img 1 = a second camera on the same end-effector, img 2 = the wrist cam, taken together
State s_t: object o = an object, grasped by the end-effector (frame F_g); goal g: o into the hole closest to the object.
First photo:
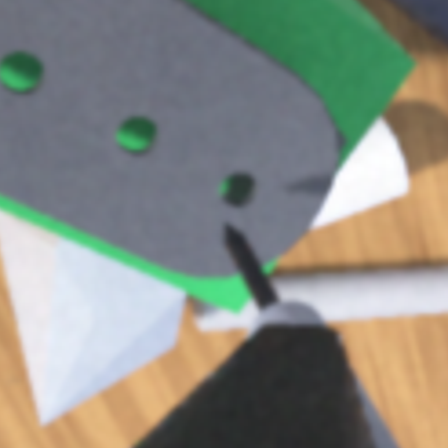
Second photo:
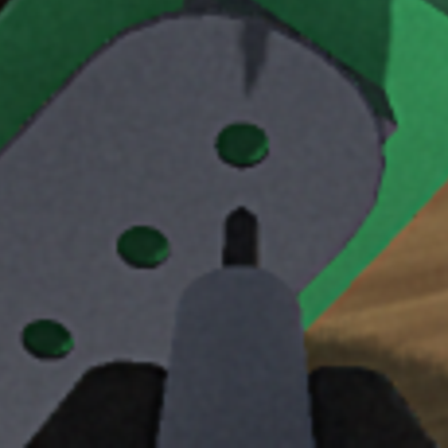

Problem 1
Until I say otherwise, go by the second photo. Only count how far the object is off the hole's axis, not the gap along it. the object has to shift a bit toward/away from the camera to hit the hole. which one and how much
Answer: toward, 3 mm

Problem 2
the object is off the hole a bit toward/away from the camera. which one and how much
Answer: away, 3 mm
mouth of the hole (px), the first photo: (239, 189)
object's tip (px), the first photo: (225, 224)
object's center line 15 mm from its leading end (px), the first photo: (264, 295)
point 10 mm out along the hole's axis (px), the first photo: (263, 232)
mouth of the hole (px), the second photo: (242, 145)
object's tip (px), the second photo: (241, 207)
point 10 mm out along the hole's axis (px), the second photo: (241, 182)
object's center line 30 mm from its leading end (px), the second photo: (237, 362)
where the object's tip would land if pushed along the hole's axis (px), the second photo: (242, 181)
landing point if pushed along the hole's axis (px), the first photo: (209, 194)

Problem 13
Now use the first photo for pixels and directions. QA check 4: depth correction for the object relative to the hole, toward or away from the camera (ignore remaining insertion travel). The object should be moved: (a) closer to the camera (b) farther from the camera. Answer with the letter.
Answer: b
